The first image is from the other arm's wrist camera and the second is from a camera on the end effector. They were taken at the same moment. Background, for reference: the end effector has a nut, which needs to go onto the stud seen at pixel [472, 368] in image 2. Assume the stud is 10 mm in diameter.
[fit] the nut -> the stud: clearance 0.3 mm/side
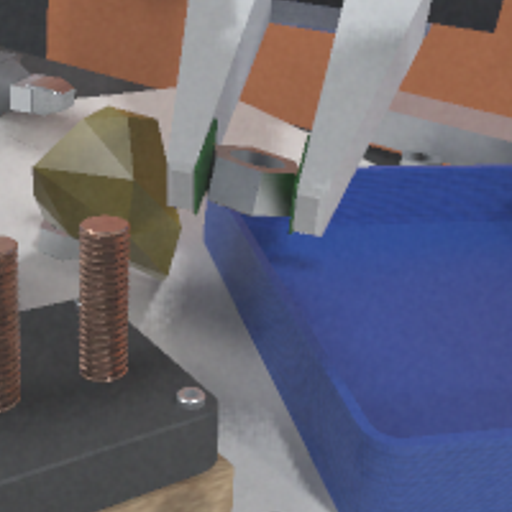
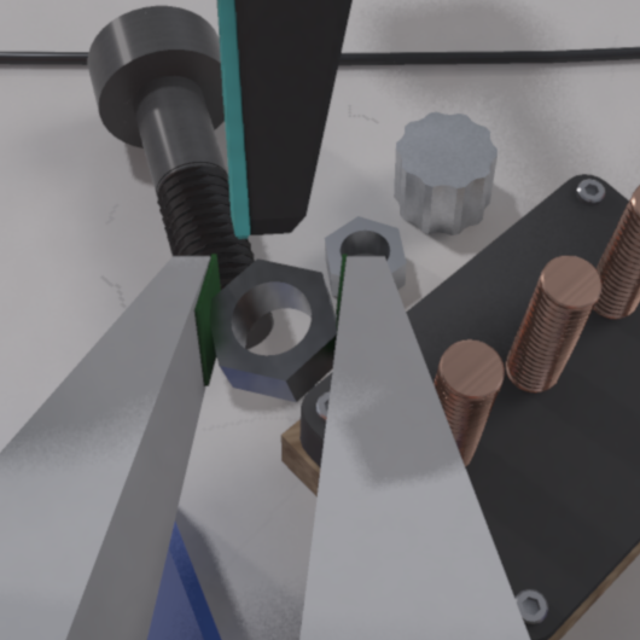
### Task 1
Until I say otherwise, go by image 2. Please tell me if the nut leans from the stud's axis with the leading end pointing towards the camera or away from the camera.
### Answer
away

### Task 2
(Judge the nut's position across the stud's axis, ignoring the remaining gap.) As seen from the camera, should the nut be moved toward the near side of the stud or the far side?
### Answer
far

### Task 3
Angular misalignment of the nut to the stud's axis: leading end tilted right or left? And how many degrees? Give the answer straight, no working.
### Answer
9 degrees right

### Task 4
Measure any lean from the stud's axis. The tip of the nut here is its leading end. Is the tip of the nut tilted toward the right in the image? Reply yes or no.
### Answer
yes
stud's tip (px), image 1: [104, 223]
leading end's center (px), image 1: [247, 201]
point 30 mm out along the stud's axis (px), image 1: [105, 73]
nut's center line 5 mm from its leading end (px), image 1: [253, 176]
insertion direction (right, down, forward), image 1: [-0.03, 0.98, 0.22]
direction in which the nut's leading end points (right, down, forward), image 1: [-0.22, 0.96, 0.18]
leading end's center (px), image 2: [283, 343]
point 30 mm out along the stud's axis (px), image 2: [509, 261]
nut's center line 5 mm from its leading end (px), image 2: [276, 328]
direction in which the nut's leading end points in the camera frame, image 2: [0.07, 0.43, 0.90]
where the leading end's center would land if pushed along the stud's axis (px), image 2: [283, 365]
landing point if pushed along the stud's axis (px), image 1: [245, 237]

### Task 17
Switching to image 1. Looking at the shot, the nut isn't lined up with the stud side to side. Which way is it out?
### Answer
Right
